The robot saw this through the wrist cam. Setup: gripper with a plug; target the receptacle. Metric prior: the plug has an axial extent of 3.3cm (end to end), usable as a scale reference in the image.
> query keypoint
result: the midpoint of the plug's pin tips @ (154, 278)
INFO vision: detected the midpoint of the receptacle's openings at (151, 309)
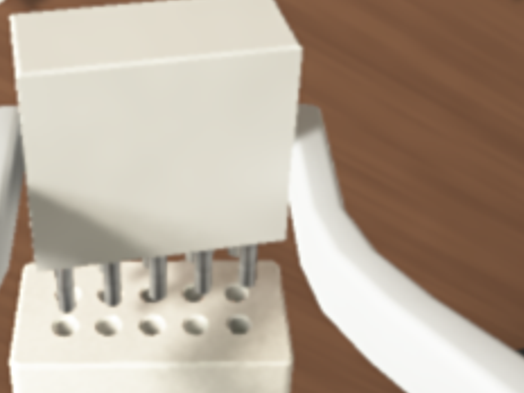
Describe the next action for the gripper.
Twist the plug 10° clockwise, as seen from its tail end. Shift the plug 1.9 mm further from the camera. Then slide it straight in.
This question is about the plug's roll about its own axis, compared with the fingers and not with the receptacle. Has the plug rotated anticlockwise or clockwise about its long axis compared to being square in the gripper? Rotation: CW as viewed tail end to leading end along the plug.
Anticlockwise
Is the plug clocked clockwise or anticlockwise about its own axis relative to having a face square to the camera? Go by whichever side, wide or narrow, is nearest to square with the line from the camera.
Anticlockwise
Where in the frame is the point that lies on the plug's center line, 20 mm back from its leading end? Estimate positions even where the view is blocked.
(153, 136)
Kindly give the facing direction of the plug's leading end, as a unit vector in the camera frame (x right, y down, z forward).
[0.00, 0.84, 0.54]
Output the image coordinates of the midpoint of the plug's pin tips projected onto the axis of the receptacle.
(151, 265)
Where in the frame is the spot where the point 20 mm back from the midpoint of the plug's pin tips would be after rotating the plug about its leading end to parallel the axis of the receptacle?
(153, 136)
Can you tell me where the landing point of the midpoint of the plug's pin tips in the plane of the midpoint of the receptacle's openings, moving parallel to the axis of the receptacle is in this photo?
(154, 321)
